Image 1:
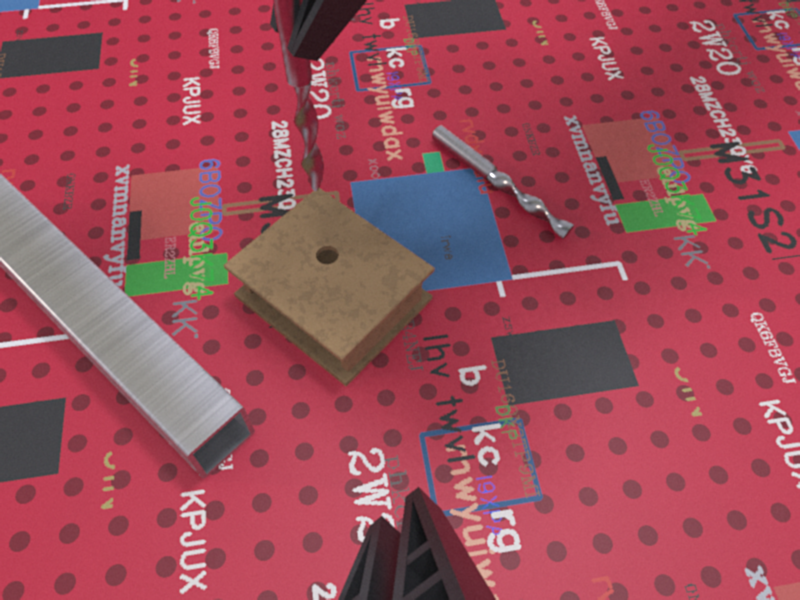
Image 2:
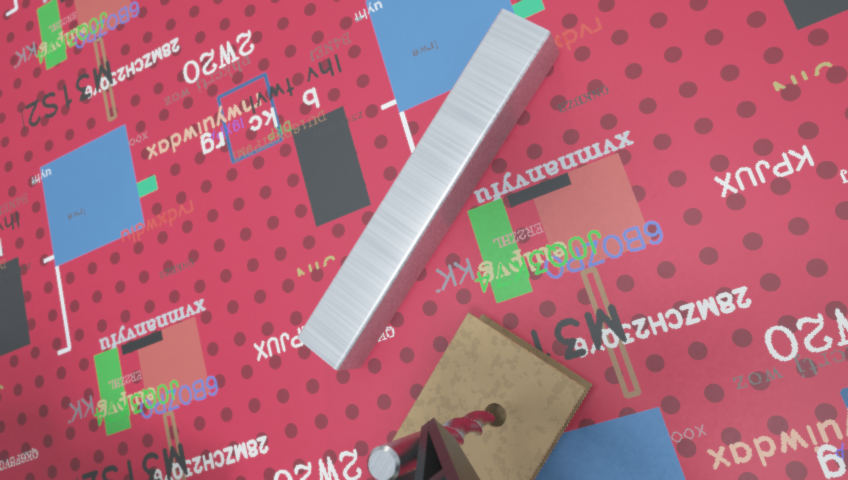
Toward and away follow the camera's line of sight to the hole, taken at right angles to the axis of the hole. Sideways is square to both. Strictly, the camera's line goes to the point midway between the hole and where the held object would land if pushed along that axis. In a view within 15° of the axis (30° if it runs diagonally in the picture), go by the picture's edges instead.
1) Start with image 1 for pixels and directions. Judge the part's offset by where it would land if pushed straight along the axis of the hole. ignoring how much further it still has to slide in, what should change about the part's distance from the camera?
make it closer
